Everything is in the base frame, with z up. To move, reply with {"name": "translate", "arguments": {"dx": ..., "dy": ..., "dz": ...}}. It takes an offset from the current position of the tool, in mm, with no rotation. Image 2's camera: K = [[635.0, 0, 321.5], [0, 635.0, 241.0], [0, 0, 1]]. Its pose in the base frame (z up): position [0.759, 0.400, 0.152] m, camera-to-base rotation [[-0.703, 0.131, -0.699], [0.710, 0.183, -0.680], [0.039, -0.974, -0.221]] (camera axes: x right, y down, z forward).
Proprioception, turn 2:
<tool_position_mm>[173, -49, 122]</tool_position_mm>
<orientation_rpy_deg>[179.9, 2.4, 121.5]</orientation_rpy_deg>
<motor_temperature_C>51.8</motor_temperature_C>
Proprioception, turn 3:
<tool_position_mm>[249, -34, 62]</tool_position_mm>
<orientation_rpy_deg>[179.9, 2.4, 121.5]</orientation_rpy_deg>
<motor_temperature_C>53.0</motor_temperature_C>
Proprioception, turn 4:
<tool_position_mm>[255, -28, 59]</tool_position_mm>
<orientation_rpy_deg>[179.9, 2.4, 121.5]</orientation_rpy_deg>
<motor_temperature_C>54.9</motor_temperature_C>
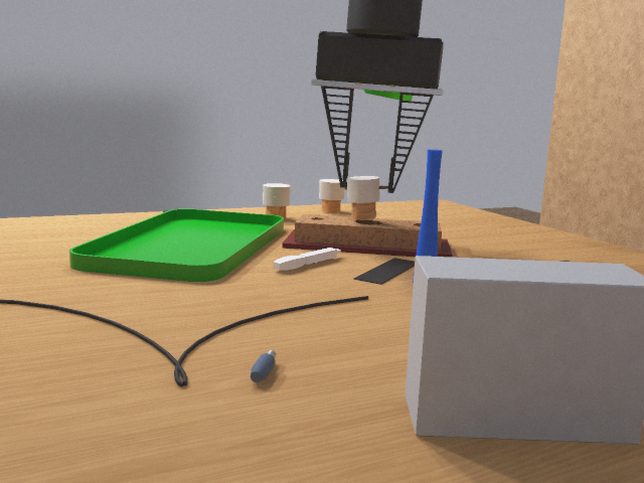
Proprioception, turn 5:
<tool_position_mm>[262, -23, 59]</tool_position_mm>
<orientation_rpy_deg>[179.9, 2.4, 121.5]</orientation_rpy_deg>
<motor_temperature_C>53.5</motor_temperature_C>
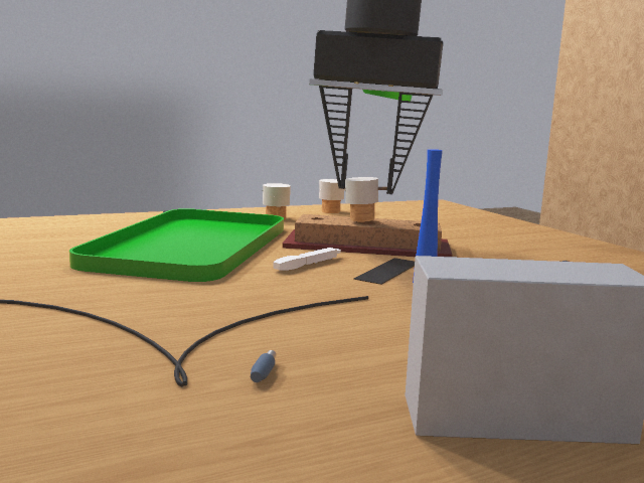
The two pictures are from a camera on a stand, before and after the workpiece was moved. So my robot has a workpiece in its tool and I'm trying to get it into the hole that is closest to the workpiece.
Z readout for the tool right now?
59 mm

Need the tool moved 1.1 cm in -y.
{"name": "translate", "arguments": {"dx": 0, "dy": -11, "dz": 0}}

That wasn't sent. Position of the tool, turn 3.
[249, -34, 62]
